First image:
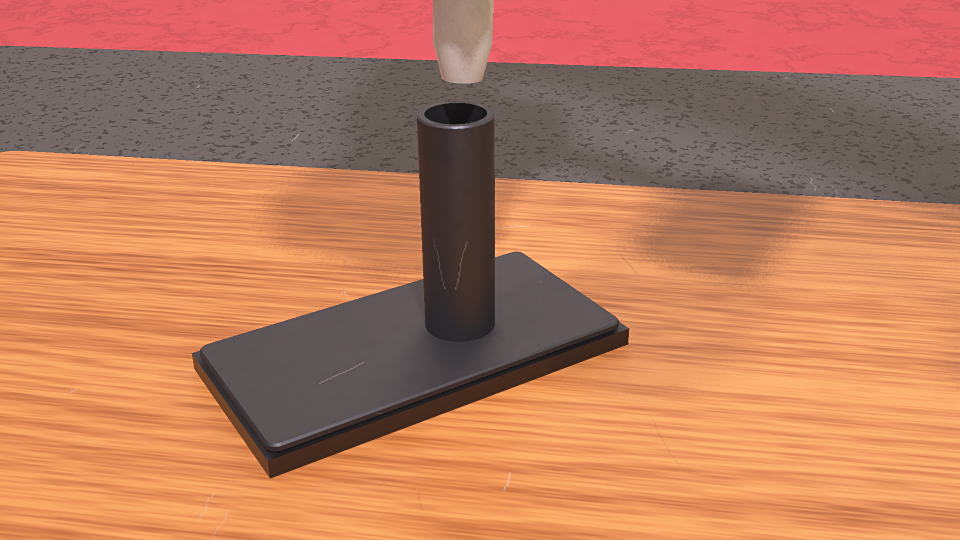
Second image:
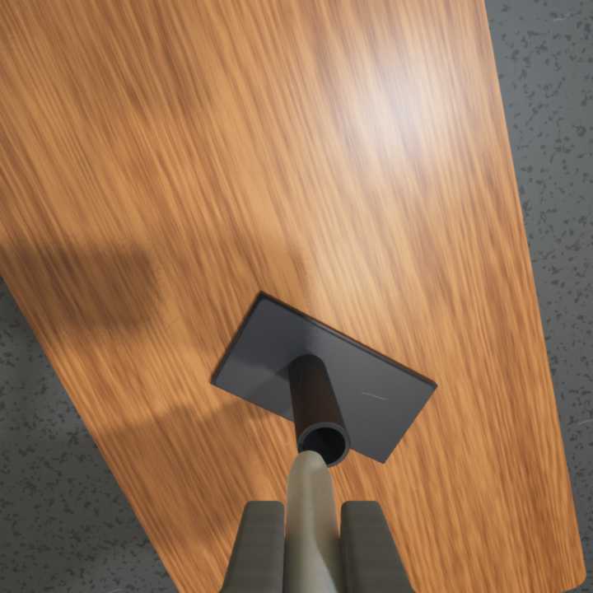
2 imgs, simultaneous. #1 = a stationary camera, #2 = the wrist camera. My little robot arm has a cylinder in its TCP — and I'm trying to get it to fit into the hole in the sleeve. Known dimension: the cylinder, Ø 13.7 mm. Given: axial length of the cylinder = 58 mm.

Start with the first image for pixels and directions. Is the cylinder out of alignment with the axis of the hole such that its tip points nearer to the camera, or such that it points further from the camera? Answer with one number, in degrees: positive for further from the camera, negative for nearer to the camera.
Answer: -4
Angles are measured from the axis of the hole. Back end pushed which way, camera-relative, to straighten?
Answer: Toward the camera.
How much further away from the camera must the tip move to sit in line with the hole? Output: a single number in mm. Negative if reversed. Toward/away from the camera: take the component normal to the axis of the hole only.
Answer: -6
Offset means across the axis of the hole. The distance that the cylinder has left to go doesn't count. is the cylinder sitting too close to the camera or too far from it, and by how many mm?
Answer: too far from the camera, 6 mm
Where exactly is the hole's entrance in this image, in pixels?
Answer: (455, 113)
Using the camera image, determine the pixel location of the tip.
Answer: (462, 78)
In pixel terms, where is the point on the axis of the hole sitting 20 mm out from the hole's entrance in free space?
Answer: (453, 27)
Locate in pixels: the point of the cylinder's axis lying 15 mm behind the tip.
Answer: (463, 13)
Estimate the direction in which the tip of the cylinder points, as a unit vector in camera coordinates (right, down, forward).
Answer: [-0.02, 0.91, 0.41]
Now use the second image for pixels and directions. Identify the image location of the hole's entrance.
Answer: (324, 446)
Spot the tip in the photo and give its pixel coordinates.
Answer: (308, 463)
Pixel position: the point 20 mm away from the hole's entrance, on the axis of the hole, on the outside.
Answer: (333, 489)
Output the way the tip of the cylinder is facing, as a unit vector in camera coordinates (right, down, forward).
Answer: [0.00, -0.27, 0.96]
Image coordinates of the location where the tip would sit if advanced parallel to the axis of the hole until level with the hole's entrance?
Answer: (306, 450)
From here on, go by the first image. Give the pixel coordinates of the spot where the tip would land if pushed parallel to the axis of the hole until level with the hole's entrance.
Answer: (462, 104)
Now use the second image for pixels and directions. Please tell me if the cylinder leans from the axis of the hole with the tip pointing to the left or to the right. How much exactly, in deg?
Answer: Right, 4°
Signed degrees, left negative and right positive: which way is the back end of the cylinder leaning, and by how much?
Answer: -4°
